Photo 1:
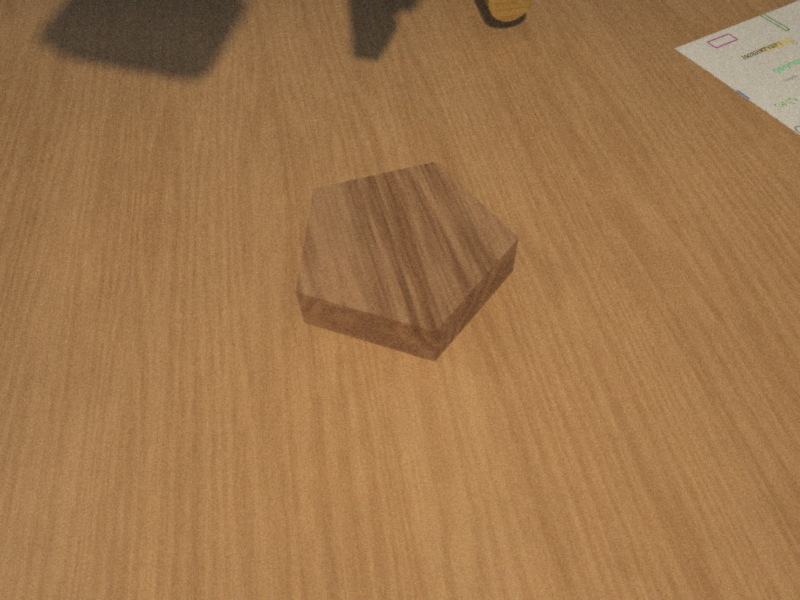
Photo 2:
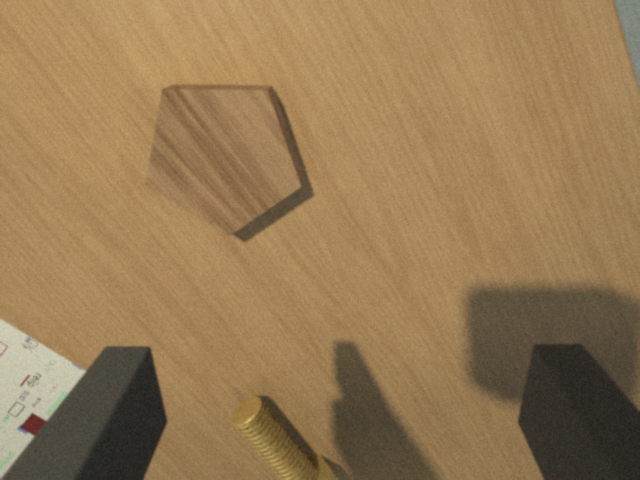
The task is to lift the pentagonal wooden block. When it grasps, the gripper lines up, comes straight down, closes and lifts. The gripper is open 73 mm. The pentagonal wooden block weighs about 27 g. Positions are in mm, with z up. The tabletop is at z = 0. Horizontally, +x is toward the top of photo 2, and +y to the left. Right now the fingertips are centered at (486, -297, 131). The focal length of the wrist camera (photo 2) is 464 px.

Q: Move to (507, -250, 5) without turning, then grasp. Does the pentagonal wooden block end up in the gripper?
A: Yes.

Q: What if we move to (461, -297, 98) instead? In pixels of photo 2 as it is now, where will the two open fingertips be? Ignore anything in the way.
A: (211, 370) and (464, 369)

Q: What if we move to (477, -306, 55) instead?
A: (263, 256) and (468, 253)

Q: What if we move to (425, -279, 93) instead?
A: (173, 445) and (392, 446)

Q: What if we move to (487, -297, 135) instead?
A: (152, 394) and (532, 394)

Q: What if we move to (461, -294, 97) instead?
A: (203, 369) and (454, 368)

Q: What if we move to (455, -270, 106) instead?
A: (113, 405) and (372, 405)
